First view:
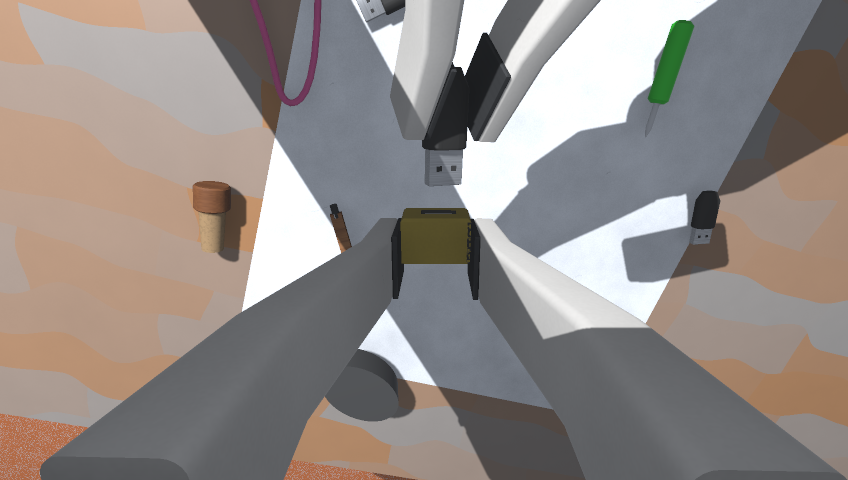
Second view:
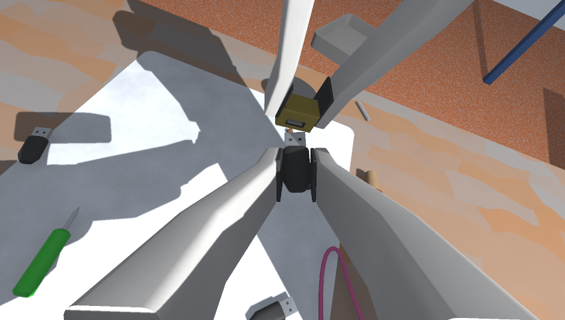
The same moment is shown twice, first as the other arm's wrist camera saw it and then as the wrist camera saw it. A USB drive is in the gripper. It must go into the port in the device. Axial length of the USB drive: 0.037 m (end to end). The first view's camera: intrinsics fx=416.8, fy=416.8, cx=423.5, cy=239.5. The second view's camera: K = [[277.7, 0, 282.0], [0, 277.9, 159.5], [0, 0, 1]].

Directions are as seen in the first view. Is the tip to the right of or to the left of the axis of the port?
Right

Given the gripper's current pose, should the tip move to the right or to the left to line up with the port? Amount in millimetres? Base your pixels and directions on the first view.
1.5 mm left

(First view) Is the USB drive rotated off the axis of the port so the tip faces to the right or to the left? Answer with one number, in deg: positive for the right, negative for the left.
-1

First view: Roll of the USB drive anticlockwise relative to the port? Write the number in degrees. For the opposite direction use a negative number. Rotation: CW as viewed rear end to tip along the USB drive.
+24

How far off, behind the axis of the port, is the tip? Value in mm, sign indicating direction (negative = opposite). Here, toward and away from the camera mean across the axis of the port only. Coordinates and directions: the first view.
-0.8
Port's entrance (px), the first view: (438, 212)
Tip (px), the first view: (443, 184)
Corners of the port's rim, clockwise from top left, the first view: (421, 210), (455, 210), (456, 214), (420, 213)
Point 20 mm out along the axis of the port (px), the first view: (438, 154)
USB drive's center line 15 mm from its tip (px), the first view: (444, 139)
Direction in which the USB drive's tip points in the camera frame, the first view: [-0.02, 0.95, 0.32]
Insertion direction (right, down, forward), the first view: [0.00, 0.94, 0.34]
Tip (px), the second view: (294, 134)
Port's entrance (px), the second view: (295, 123)
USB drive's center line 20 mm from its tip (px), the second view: (296, 162)
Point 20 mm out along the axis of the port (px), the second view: (297, 149)
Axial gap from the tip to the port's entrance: 10.0 mm
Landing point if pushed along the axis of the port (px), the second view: (293, 122)
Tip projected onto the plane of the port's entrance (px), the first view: (442, 212)

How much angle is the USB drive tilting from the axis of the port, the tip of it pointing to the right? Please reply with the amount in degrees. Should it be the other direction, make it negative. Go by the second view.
+2

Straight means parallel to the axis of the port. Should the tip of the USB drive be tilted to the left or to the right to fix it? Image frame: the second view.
The tip should be tilted to the left.

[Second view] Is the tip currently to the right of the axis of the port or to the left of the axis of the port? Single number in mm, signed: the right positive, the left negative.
-0.9

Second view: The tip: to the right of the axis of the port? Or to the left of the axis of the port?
Left
